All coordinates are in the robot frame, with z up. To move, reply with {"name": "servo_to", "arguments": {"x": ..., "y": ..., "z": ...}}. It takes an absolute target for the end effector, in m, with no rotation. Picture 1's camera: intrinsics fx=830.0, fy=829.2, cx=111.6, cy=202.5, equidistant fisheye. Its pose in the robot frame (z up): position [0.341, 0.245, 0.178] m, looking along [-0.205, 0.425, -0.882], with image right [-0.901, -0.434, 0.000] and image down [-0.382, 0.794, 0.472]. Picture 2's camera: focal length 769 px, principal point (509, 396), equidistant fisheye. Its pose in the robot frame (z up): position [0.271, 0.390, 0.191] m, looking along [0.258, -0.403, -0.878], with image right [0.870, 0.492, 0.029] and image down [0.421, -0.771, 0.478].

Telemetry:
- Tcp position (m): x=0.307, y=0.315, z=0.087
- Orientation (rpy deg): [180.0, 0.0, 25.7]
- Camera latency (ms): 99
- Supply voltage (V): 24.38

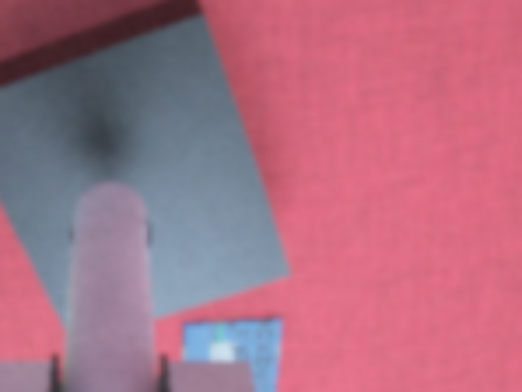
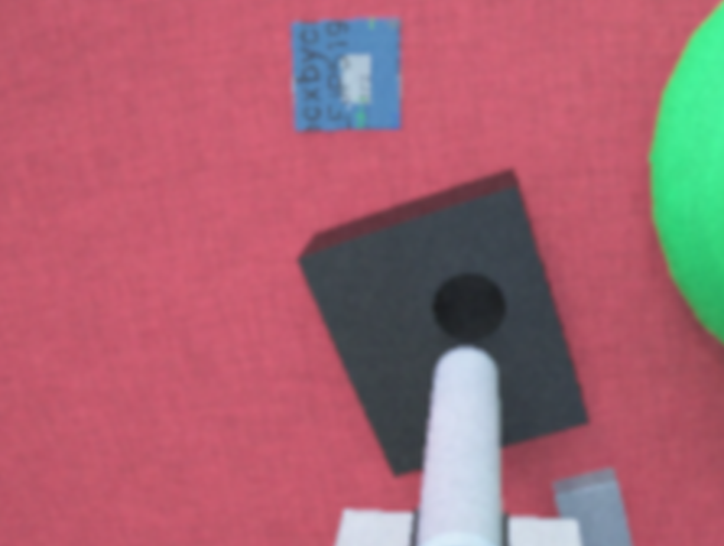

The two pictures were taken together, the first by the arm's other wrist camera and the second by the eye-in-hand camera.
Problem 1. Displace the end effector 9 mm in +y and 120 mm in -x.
{"name": "servo_to", "arguments": {"x": 0.187, "y": 0.324, "z": 0.087}}
